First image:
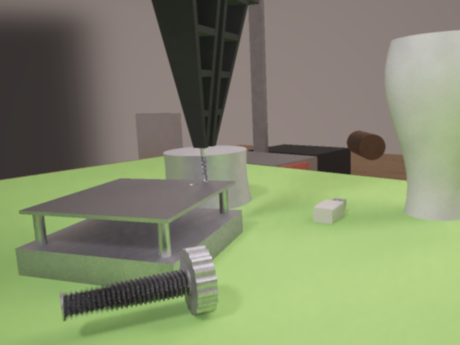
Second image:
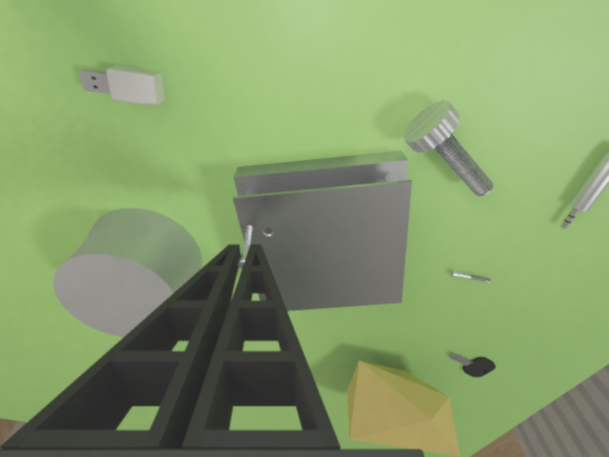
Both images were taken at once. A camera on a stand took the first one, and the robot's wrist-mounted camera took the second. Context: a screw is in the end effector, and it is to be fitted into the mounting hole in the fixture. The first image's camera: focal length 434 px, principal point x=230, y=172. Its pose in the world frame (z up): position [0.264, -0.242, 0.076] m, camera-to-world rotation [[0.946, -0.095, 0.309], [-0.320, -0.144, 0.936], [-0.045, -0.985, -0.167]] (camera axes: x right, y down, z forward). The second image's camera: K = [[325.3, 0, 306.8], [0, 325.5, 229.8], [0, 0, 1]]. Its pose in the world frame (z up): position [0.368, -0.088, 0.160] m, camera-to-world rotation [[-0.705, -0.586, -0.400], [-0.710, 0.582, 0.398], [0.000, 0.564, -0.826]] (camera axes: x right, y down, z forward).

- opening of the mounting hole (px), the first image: x=193, y=184
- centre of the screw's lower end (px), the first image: x=205, y=181
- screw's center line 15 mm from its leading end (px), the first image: x=203, y=155
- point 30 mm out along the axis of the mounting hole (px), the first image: x=190, y=130
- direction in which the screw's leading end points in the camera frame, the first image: [0.07, 0.97, 0.21]
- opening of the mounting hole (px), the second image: x=268, y=231
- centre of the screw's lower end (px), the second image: x=249, y=227
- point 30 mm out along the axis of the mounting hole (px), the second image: x=260, y=273
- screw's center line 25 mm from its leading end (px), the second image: x=244, y=261
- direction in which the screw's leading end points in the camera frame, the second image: [-0.06, -0.56, 0.82]
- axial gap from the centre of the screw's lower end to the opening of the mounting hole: 0.2 mm
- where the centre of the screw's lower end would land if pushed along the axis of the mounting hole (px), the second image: x=249, y=227
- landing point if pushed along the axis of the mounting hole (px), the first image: x=205, y=181
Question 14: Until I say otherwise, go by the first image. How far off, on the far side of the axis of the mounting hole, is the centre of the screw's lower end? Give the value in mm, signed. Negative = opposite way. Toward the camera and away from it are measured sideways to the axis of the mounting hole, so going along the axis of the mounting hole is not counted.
6.2
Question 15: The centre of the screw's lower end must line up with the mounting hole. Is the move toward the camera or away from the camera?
toward
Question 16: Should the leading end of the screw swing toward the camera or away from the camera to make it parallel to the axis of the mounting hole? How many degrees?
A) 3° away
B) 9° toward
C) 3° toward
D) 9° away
C
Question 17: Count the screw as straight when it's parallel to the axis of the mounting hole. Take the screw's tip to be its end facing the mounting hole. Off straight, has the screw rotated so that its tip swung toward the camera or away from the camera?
Away from the camera
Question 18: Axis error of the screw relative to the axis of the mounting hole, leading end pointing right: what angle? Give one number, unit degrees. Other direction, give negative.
2
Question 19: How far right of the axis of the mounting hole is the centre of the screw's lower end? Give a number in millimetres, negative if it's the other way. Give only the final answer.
6.7
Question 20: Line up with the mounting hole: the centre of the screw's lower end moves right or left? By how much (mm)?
left, 6.7 mm
